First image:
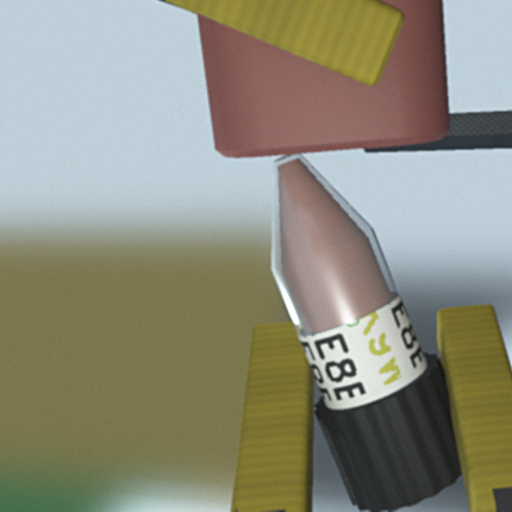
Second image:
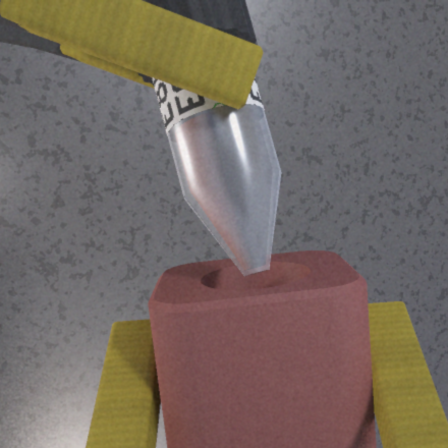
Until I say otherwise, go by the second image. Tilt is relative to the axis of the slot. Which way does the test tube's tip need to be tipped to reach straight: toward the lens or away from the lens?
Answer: Away from the lens, by 16°.
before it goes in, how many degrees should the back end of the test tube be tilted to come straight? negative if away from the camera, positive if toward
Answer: +16°
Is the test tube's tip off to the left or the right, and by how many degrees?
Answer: The right, 10°
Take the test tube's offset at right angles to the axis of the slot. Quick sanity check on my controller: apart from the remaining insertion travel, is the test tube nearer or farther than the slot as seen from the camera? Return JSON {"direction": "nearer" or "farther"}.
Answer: {"direction": "nearer"}
